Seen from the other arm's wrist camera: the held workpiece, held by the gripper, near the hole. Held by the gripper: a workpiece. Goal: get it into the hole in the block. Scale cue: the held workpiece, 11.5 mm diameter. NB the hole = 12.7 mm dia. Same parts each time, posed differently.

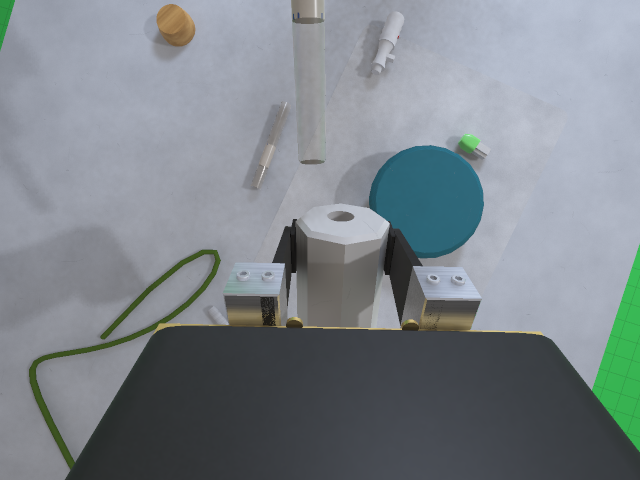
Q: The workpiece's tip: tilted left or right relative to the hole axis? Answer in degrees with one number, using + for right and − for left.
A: +2

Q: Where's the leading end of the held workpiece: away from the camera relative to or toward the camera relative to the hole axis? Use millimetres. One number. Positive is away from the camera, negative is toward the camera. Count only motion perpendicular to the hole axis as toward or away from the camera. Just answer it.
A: -3

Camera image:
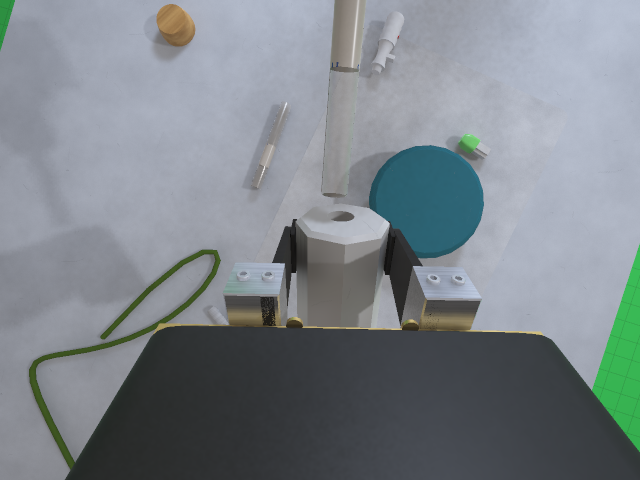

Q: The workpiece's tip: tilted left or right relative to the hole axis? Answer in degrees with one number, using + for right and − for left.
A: -2

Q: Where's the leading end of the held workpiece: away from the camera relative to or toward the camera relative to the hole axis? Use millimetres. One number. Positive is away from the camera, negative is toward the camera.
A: -3

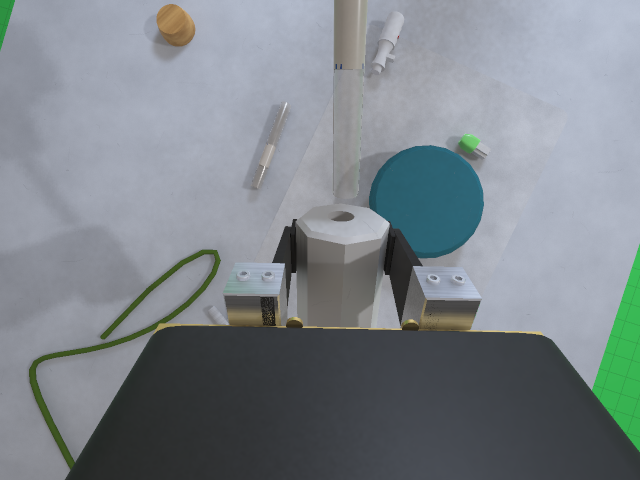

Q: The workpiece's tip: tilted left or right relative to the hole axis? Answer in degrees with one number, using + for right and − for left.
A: +2

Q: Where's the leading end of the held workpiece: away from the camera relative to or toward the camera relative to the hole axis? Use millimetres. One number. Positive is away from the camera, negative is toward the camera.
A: -1

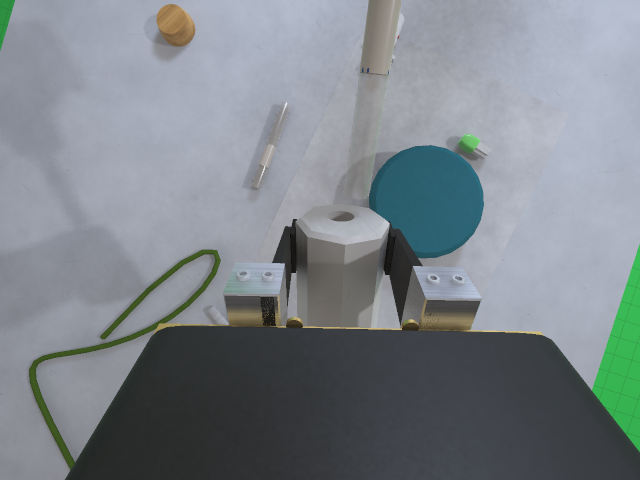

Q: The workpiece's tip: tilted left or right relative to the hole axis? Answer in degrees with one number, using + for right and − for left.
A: -4

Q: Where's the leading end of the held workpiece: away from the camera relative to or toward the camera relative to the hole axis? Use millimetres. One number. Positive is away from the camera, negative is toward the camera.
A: +2

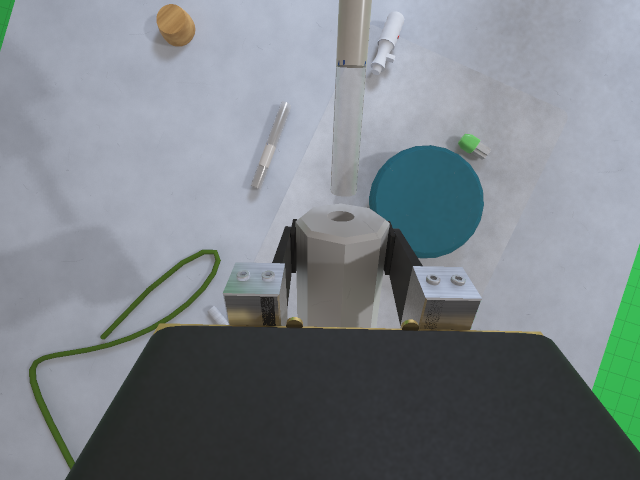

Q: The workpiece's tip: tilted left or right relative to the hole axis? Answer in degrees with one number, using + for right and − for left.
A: -1

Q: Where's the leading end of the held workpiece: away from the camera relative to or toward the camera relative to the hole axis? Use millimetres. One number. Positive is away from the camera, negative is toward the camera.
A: -2

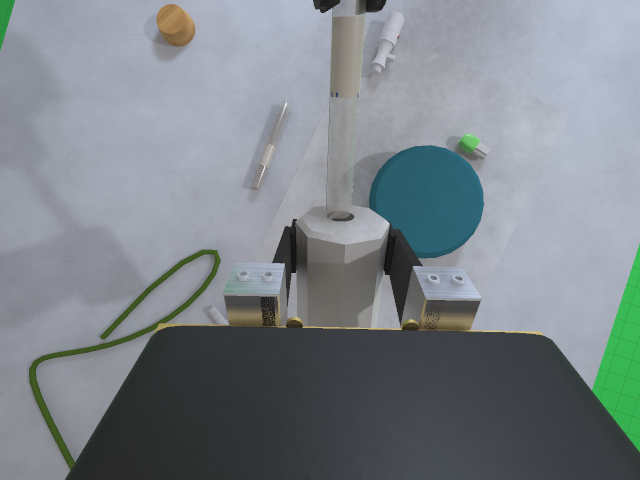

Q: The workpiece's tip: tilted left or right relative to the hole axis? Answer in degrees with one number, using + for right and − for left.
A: 0

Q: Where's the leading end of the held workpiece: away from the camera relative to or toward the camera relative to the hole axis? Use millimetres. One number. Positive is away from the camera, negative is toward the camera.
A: -1
